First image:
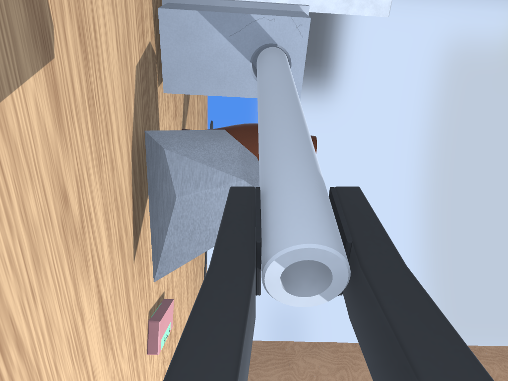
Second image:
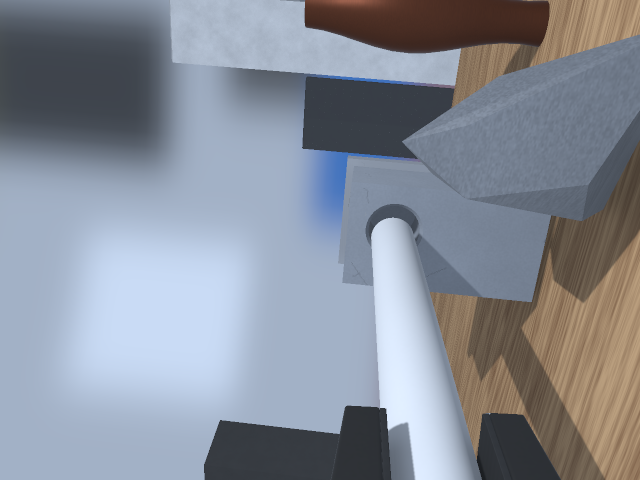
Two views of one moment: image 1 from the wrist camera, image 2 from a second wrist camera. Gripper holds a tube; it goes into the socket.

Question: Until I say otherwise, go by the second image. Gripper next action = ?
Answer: Move the tube 0.0015 m toward the viewer. Then guide it straight in.
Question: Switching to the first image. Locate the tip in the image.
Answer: [272, 63]
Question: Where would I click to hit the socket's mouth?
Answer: [270, 65]
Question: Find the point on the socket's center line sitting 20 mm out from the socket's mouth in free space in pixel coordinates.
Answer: [273, 76]
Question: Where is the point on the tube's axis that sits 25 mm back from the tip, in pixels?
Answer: [274, 79]
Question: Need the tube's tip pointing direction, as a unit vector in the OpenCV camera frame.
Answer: [0.00, -0.55, 0.84]
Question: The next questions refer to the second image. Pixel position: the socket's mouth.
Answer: [394, 231]
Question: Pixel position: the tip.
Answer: [392, 237]
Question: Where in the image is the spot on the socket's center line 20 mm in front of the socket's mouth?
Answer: [396, 252]
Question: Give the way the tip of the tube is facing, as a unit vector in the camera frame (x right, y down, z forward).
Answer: [0.07, -0.32, 0.94]
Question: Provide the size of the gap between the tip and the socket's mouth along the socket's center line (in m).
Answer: 0.0024
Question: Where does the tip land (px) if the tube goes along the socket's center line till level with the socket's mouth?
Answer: [392, 235]
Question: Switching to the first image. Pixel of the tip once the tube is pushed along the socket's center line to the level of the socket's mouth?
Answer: [271, 62]
